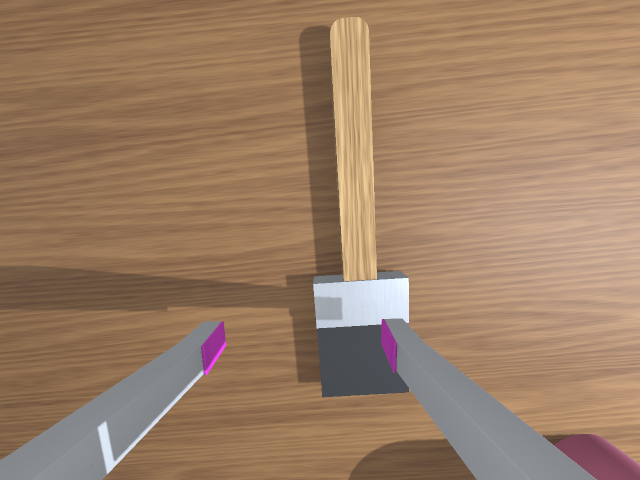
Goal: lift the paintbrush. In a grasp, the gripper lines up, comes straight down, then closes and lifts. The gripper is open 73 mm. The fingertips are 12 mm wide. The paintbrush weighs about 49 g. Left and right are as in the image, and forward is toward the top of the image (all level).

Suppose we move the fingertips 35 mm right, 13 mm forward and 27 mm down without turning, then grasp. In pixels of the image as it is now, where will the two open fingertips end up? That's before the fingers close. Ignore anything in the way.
(302, 286) and (431, 284)

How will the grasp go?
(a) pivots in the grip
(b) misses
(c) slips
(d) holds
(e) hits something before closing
d
